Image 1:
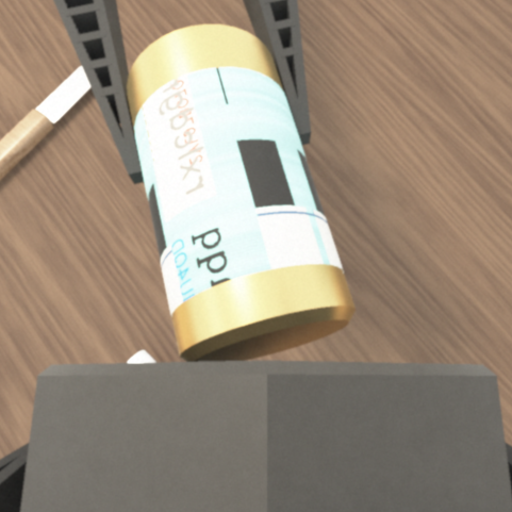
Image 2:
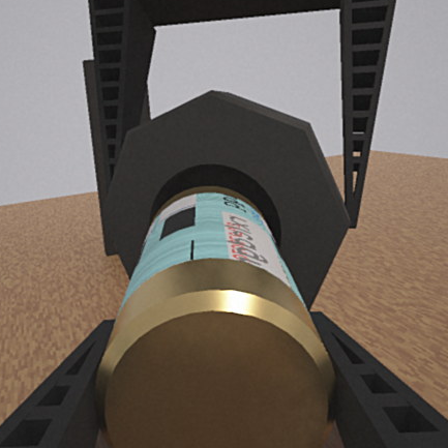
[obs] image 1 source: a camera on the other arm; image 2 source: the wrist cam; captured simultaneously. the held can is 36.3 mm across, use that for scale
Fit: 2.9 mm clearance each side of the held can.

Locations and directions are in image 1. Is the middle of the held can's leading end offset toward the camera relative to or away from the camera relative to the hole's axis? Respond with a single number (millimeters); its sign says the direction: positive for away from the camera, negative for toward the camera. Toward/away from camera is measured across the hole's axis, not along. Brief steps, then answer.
Image 1: leading end at (271,345), hole at (271,370)
Image 2: leading end at (208,243), hole at (212,231)
Let g be the gap along the axis, d the offset away from image 1's camera, and s the offset to the right in image 1
s ≈ 0.1 mm
In image 1 it looks 5.0 mm out along the axis: 1.0 g - 0.02 d = 5.0
In image 2 it looks 3.6 mm out along the axis: 0.37 g + 0.73 d + 0.58 s = 3.6
Solving: g = 5.0 mm, d = 2.3 mm
So: 2.3
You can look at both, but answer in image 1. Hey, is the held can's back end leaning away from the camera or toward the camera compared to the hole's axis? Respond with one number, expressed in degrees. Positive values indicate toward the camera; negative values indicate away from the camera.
-3
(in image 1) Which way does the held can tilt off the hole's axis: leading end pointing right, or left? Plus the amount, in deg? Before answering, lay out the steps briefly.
Leading end at (271,345)
50 mm back along its center line: (216,138)
If it were straight, that would be at (271,125)
The difference has a component of 54.7 px left
At about 4.29 px/mm, that's 54.7 / 4.29 = 12.8 mm
Its back end leans asin(12.8 / 50) = 15° that way, so its leading end points right
So: 15° right
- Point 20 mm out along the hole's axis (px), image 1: (271,270)
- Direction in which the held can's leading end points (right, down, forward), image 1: [0.25, 0.92, -0.29]
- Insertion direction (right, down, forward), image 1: [0.00, 0.97, -0.24]
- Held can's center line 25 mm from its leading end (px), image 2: (210,281)
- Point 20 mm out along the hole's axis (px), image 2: (195,252)
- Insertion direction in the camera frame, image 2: [0.26, -0.15, 0.95]
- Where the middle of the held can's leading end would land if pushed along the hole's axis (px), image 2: (212,238)
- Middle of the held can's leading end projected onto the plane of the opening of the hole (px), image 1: (271,370)
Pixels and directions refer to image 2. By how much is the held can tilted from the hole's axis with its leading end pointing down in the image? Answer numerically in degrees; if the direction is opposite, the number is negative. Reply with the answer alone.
-3
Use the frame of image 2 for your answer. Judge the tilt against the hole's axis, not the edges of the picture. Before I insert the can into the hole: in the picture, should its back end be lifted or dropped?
Lifted
